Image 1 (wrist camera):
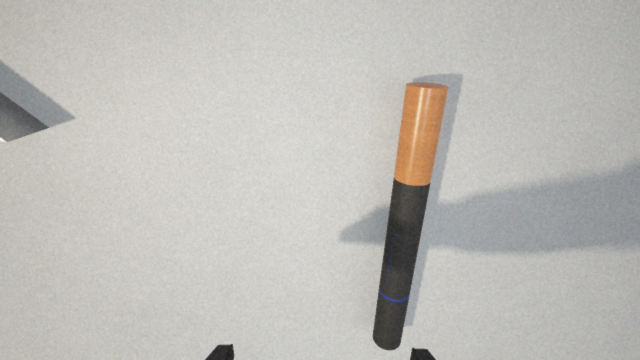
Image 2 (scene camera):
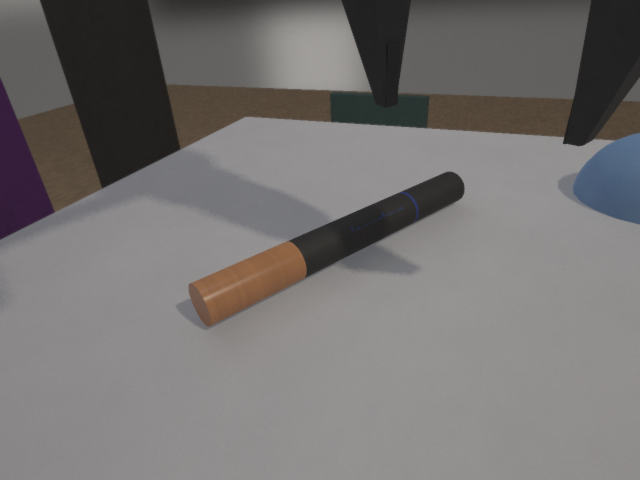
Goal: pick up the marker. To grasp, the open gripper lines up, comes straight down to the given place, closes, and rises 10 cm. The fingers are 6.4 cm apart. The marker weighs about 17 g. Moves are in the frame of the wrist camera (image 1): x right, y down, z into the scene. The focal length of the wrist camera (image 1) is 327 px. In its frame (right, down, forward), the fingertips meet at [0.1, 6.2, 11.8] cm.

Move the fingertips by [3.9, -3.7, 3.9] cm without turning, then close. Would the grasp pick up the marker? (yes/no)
yes

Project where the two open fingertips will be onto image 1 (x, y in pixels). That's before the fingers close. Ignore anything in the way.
[335, 230] and [469, 232]

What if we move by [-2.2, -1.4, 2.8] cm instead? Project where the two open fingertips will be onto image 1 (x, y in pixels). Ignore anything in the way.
[201, 286] and [343, 288]

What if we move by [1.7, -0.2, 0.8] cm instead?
[283, 334] and [450, 337]
